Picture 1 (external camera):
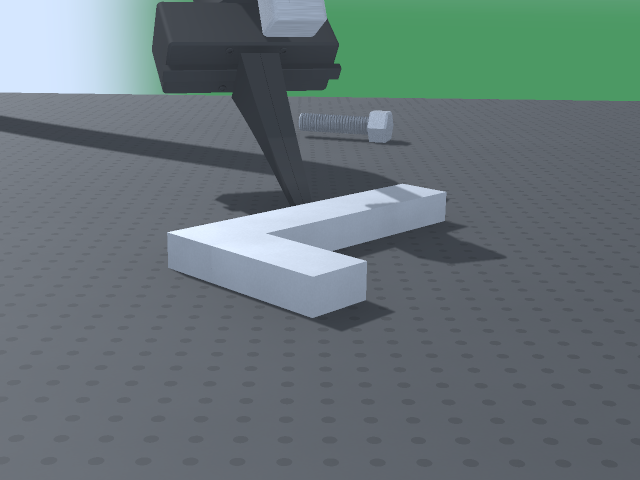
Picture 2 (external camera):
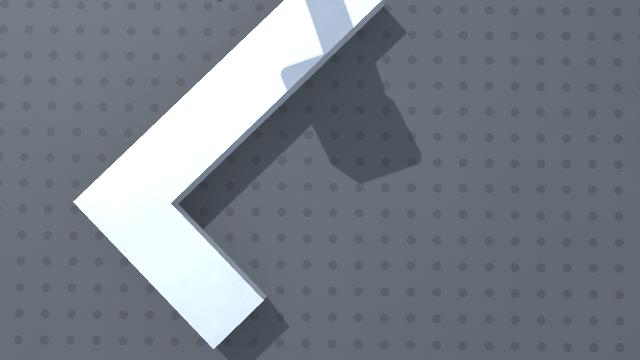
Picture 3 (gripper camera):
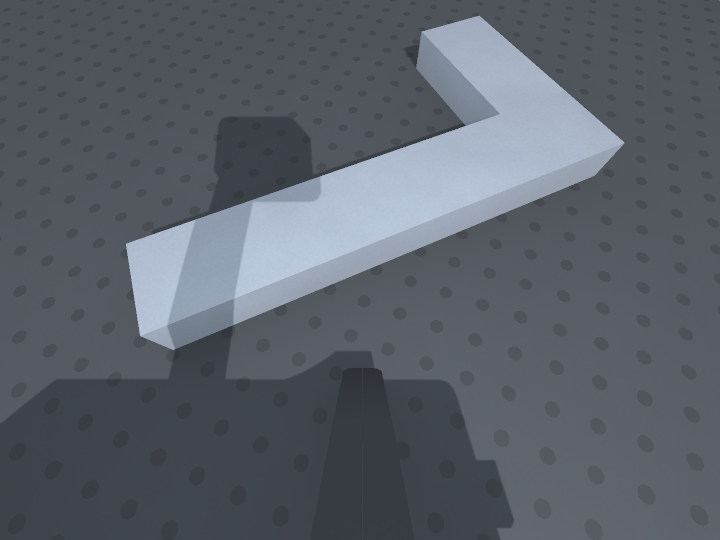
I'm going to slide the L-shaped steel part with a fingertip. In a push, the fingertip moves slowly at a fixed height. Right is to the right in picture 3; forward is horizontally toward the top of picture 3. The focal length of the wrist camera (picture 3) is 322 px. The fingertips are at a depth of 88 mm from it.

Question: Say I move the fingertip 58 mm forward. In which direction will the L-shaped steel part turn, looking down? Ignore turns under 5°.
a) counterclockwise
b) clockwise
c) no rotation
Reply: b

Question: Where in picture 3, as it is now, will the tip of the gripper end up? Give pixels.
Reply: (362, 202)

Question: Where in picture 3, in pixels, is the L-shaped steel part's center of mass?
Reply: (421, 165)
